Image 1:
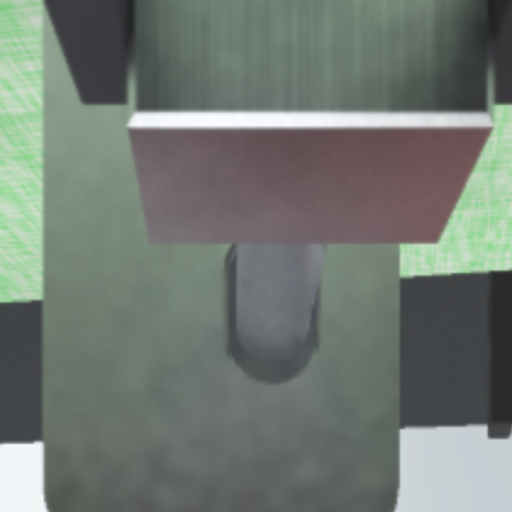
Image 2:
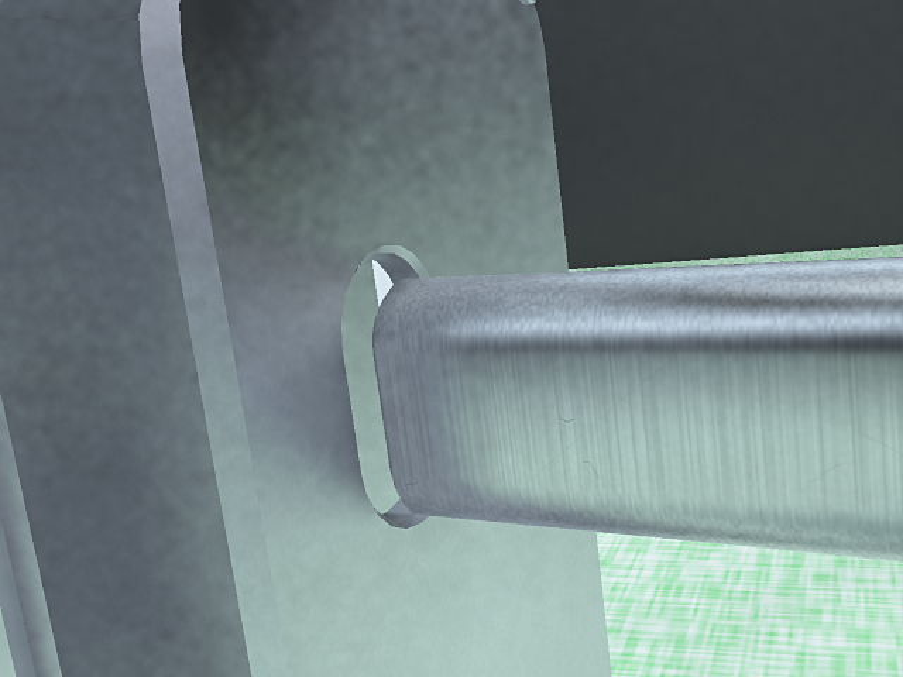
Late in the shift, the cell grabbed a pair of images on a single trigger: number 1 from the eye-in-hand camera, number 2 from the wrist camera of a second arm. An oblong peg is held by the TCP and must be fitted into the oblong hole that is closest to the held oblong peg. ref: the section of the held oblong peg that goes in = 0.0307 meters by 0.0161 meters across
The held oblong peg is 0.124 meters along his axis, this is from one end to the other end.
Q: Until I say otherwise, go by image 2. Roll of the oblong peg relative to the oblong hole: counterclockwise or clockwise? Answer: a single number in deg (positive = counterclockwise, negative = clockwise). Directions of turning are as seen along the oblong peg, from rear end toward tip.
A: 0
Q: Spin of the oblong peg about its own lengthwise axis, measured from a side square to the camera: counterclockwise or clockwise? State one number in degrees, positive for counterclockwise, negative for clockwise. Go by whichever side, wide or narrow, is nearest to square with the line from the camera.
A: 17
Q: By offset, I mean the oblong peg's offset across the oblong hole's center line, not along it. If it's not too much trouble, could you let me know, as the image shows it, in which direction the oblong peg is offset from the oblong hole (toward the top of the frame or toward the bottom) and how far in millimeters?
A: Toward the bottom of the frame, 1.2 mm
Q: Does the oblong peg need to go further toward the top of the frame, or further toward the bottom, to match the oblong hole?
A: Further toward the top
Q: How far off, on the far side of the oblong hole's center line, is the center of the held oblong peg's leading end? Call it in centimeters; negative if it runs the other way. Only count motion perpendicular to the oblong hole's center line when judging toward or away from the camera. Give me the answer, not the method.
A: 0.04
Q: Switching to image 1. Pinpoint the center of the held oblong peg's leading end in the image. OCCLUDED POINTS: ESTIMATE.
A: (272, 296)
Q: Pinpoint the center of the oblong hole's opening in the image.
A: (272, 303)
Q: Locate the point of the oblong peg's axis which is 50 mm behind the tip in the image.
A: (282, 203)
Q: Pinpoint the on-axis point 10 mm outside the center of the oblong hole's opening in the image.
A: (273, 288)
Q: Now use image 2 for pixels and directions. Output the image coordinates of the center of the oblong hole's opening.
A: (402, 387)
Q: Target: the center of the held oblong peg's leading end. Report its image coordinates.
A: (411, 397)
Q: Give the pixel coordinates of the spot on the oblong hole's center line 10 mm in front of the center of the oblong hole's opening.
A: (469, 389)
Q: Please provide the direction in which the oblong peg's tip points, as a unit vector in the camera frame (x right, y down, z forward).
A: [-0.85, 0.01, 0.53]
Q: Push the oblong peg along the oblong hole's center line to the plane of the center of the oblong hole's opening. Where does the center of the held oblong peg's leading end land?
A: (404, 397)
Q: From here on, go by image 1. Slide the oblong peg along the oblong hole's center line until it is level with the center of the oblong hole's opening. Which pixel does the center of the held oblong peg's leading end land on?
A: (271, 298)
